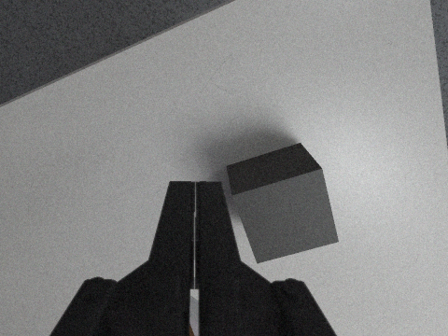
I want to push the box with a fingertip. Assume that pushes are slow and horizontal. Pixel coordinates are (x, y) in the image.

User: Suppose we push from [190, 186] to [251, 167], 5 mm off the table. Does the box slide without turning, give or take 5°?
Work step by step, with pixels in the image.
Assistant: In the image, it goes mostly right.
The center of mass is at [279, 201]. Projected to the push's height, it's at [273, 189].
The push's line passes above the center of mass.
Pushing right, above the center of mass, turns it clockwise.
Answer: No.
